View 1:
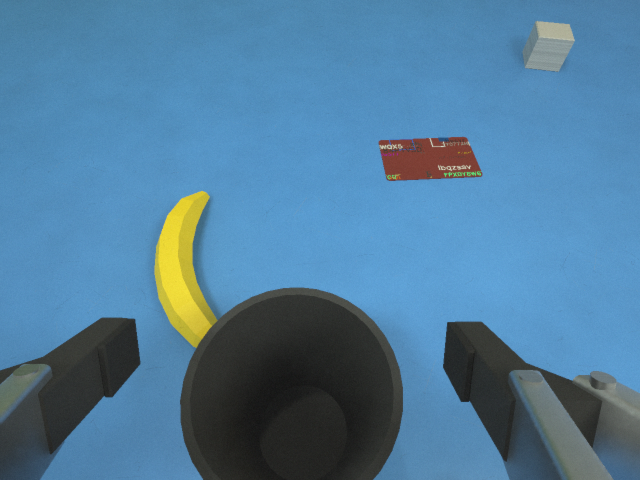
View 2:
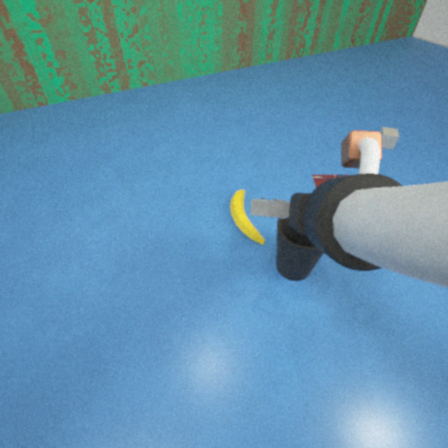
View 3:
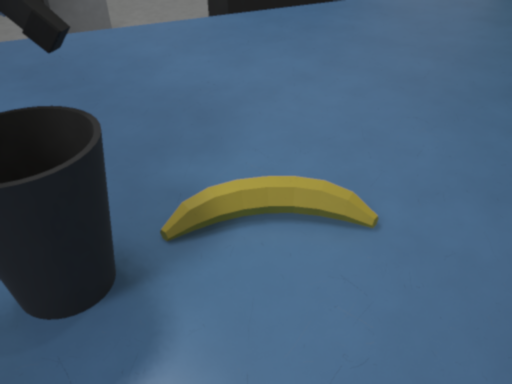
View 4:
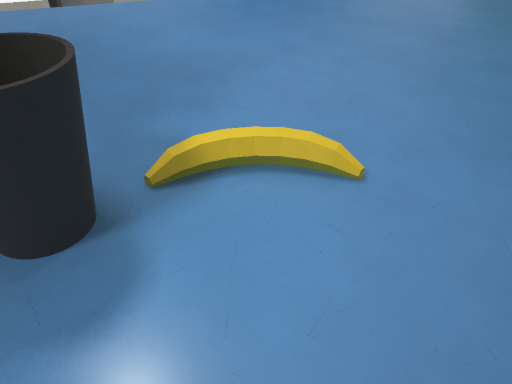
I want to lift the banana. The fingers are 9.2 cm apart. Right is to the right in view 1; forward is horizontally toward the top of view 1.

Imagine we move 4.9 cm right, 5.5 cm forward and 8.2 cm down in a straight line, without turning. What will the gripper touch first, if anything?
The cup
